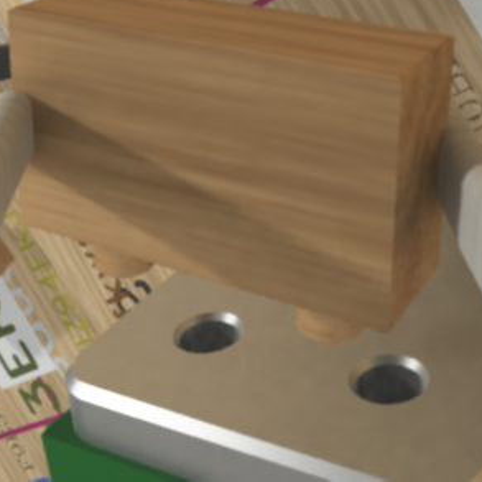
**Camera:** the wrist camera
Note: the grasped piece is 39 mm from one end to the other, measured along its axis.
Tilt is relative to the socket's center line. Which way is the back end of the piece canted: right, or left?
It's canted right.

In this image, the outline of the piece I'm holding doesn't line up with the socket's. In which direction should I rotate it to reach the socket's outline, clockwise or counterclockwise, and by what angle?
Clockwise, 3°.

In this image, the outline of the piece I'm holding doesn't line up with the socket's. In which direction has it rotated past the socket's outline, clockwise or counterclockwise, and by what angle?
Counterclockwise, 3°.

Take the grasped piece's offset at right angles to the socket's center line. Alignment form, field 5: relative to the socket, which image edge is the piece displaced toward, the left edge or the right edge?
Left edge

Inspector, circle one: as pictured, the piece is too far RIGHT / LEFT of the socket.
Left

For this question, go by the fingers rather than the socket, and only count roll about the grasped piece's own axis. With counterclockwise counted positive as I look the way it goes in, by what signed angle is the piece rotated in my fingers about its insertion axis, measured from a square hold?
-30°

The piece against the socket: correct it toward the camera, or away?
away

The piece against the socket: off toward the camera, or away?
toward the camera
